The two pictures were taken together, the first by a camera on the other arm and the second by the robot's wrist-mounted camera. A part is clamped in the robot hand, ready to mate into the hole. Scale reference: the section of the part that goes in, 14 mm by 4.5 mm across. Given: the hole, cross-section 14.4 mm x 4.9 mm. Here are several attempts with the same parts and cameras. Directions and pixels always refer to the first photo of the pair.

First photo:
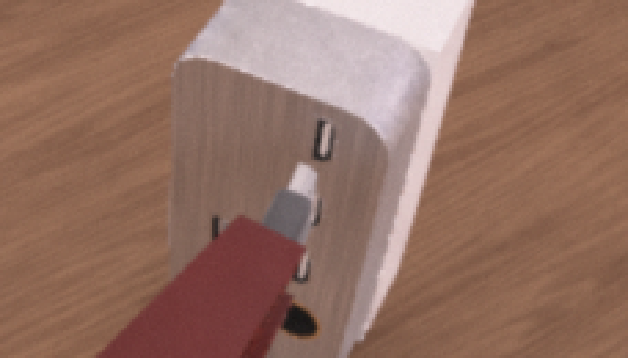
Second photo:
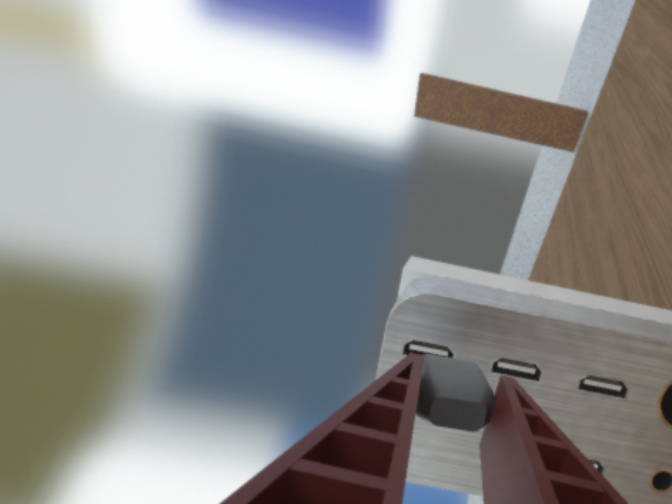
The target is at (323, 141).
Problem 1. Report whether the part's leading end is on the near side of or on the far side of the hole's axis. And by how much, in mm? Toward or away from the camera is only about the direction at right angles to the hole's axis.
Far side, 4 mm
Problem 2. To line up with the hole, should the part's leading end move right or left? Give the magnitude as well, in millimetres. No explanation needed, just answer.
Left, 2 mm
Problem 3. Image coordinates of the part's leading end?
(306, 183)
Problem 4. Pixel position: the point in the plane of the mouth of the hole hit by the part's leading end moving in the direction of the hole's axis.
(324, 155)
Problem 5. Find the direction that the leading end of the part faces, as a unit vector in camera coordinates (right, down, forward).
[0.42, -0.80, 0.43]
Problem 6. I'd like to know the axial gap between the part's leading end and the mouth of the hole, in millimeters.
11 mm

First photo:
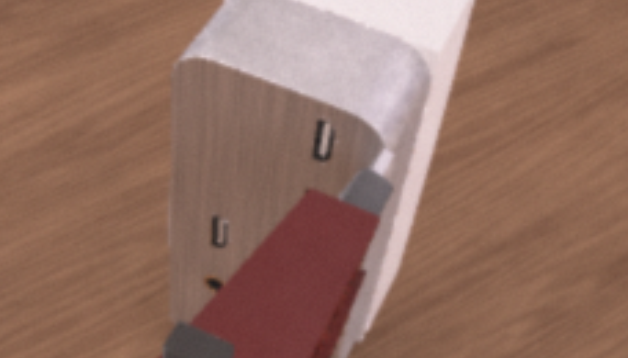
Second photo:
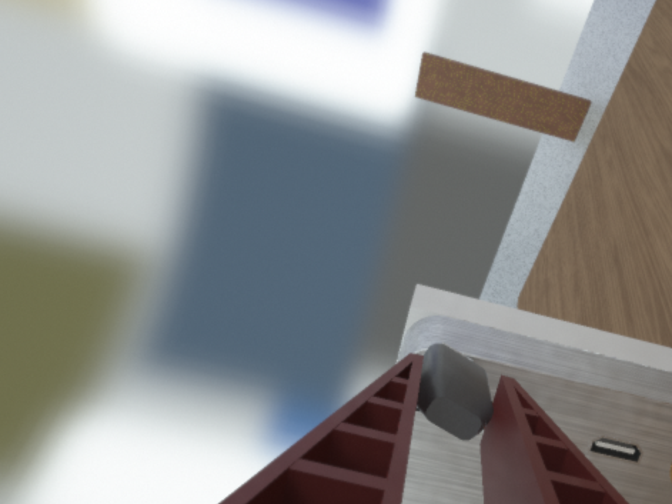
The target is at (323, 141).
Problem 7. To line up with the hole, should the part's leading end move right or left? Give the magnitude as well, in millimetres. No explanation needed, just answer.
Left, 15 mm
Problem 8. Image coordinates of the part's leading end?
(380, 167)
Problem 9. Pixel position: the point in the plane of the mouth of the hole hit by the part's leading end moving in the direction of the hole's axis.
(380, 167)
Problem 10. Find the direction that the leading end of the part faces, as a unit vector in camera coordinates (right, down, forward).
[0.48, -0.73, 0.49]
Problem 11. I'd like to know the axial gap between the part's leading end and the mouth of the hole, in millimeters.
0 mm

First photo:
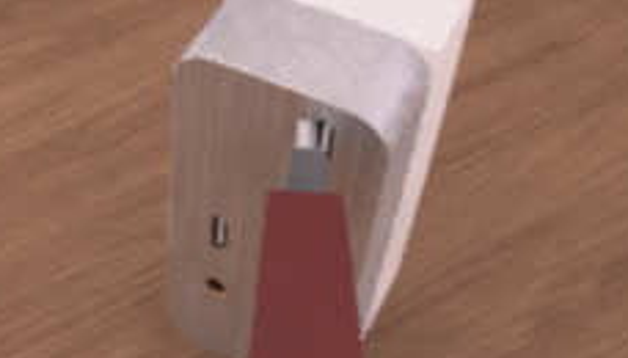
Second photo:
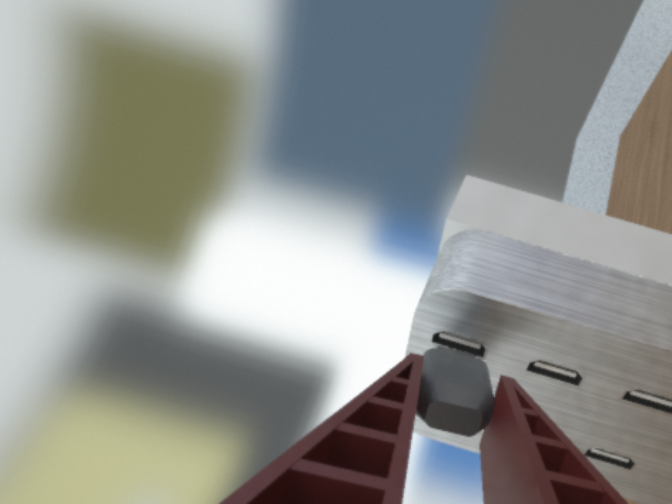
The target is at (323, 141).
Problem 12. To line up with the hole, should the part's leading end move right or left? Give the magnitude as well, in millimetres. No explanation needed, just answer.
Right, 4 mm
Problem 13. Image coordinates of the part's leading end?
(306, 138)
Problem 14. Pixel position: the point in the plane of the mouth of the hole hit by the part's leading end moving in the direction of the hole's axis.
(308, 134)
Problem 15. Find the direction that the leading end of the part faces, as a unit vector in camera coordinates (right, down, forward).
[0.08, -0.88, 0.47]
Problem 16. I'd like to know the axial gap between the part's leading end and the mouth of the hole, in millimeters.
1 mm

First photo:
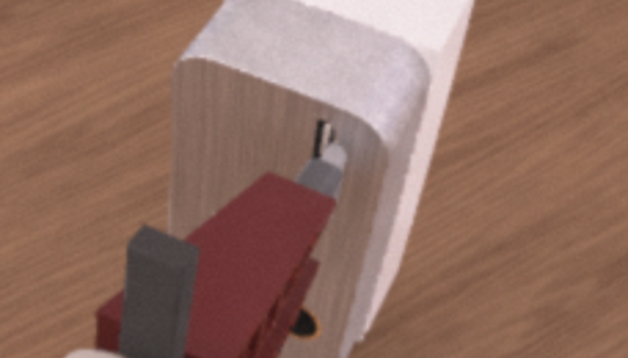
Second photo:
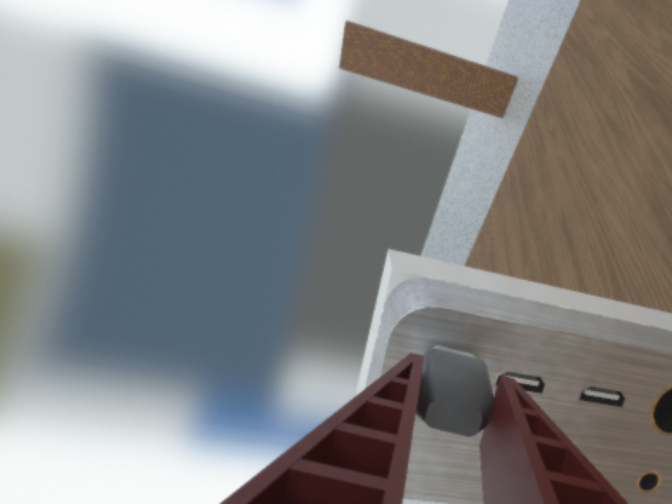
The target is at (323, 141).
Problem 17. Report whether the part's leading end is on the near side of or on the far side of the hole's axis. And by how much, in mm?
Far side, 3 mm
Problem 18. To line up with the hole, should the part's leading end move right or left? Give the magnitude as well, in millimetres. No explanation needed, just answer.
Left, 6 mm
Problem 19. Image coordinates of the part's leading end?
(334, 167)
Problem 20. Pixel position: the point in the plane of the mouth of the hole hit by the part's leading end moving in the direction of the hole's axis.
(338, 160)
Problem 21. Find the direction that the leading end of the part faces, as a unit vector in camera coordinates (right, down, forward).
[0.47, -0.64, 0.61]
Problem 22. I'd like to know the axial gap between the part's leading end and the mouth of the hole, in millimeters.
2 mm

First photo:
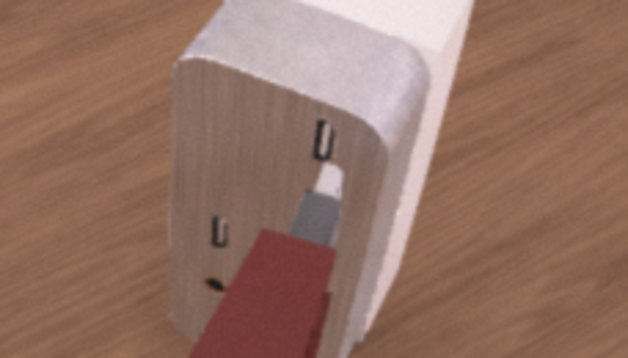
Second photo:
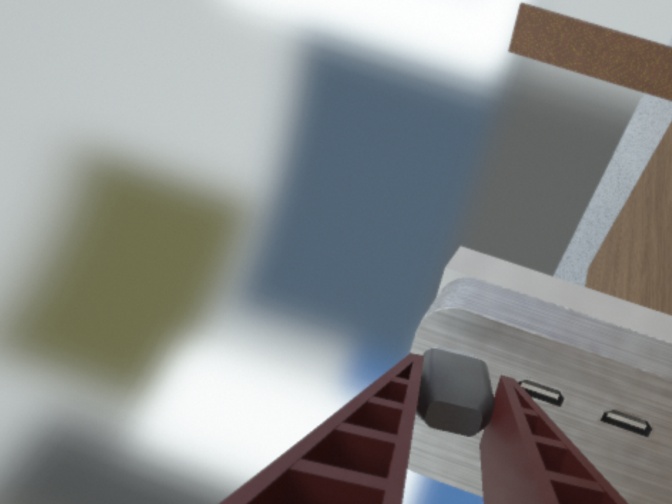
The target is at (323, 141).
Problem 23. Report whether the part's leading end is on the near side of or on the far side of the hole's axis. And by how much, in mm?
Near side, 2 mm
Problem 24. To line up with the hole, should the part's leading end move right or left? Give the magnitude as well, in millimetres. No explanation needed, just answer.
Left, 7 mm
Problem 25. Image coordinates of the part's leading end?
(333, 181)
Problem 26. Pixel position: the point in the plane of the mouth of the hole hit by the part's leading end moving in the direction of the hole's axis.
(351, 151)
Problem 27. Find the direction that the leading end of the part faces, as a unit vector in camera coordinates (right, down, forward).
[0.36, -0.85, 0.39]
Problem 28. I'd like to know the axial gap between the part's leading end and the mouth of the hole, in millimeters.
11 mm
